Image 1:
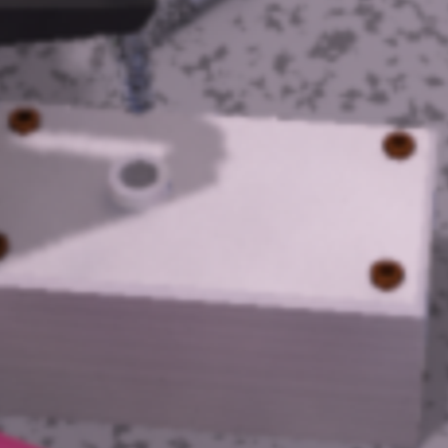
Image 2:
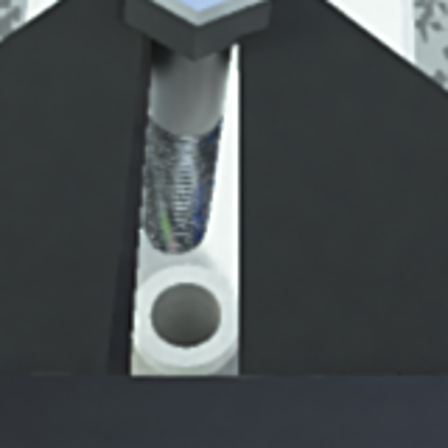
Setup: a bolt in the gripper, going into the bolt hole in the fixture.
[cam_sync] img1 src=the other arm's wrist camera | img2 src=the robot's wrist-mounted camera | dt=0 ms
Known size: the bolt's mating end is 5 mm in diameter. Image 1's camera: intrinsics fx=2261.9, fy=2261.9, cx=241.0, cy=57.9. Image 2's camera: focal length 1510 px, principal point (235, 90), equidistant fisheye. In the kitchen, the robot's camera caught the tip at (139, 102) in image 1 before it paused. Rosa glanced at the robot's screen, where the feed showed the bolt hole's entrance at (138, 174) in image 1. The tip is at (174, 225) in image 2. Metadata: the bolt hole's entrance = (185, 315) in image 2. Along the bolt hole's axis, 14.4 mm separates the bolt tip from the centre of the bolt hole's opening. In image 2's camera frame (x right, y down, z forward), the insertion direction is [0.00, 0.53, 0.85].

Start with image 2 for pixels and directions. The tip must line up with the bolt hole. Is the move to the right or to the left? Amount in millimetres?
Right, 0.4 mm

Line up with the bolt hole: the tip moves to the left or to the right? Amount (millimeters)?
Right, 0.4 mm

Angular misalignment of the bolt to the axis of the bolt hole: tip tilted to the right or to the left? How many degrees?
Left, 5°

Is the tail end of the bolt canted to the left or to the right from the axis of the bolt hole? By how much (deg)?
Right, 5°

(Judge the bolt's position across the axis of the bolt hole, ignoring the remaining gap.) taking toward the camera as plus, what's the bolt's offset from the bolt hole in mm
-0.9 mm

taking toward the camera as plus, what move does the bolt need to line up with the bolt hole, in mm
+0.9 mm

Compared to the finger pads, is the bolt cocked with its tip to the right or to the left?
Left
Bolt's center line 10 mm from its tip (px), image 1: (134, 55)
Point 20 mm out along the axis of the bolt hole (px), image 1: (130, 75)
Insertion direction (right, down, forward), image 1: [0.03, 0.72, 0.69]
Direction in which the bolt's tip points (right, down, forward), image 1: [0.03, 0.66, 0.75]
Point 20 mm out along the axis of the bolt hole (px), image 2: (177, 199)
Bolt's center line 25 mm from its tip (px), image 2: (193, 30)
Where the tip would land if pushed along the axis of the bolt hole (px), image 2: (180, 305)
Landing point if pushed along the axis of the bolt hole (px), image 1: (144, 172)
